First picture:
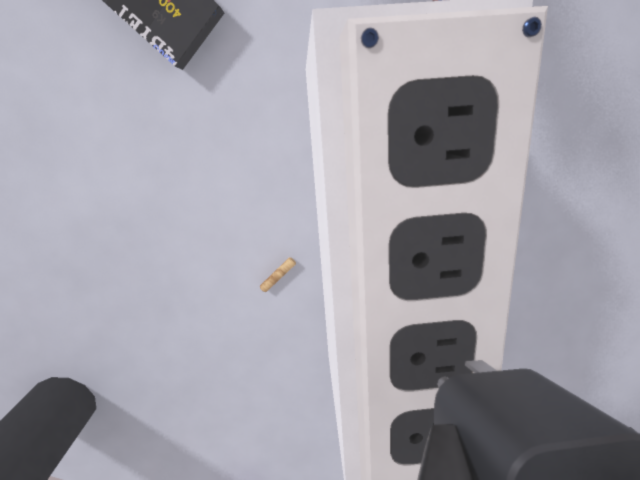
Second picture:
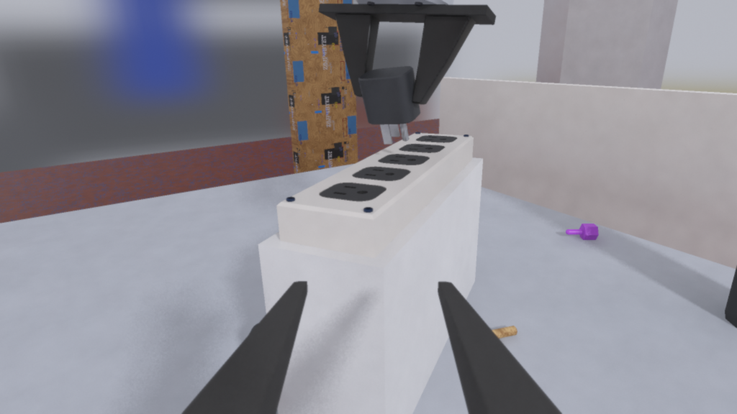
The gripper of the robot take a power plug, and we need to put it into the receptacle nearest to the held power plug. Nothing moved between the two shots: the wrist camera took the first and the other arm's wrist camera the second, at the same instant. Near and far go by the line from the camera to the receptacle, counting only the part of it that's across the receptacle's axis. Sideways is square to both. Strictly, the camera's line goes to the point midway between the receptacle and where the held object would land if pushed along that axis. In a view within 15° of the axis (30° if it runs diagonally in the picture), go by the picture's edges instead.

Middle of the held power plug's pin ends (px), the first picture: [459, 381]
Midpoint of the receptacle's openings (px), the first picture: [432, 357]
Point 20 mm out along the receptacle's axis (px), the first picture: [455, 396]
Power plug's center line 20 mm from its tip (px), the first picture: [496, 414]
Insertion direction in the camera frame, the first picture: [-0.07, -0.33, 0.94]
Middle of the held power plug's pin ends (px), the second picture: [398, 140]
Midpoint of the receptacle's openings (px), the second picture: [404, 159]
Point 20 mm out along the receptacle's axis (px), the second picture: [404, 131]
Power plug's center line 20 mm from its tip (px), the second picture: [393, 113]
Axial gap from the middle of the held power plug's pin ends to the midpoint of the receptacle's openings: 13.8 mm
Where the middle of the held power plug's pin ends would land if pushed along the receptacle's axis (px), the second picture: [398, 158]
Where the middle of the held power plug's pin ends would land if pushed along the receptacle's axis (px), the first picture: [443, 355]
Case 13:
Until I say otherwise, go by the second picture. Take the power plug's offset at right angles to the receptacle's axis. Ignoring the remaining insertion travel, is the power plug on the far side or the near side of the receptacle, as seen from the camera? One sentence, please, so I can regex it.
It is on the far side.
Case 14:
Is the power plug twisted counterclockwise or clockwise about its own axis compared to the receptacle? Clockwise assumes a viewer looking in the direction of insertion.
Clockwise
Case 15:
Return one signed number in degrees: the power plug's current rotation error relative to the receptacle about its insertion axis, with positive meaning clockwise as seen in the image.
4
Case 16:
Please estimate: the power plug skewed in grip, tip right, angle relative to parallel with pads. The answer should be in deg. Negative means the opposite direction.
8
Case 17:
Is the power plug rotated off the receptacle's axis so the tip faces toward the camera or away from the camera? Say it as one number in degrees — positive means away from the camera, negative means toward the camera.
11
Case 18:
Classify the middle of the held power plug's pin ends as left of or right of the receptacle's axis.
Left
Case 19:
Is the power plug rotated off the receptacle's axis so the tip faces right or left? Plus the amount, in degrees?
10° right
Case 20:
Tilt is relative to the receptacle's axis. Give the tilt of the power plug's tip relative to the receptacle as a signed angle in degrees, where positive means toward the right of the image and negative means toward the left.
+10°
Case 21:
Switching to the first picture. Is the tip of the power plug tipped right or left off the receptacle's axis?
Left
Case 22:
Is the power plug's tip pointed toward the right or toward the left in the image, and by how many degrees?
Toward the left, 11°
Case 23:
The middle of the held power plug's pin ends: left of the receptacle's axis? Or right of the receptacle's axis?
Right
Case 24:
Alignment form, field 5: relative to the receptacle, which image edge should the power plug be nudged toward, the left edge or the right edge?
Left edge
